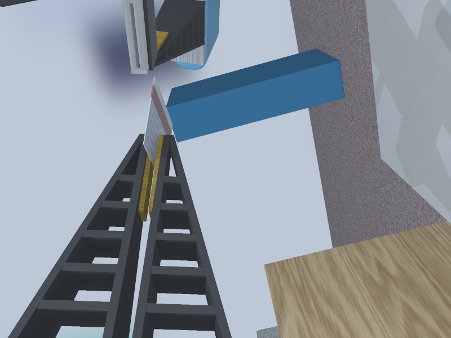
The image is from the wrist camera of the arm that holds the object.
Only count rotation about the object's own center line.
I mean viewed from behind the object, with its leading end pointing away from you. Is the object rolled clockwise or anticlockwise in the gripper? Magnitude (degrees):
Anticlockwise, 10°

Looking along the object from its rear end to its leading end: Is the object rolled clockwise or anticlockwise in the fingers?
Anticlockwise

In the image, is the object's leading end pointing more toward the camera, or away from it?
Away
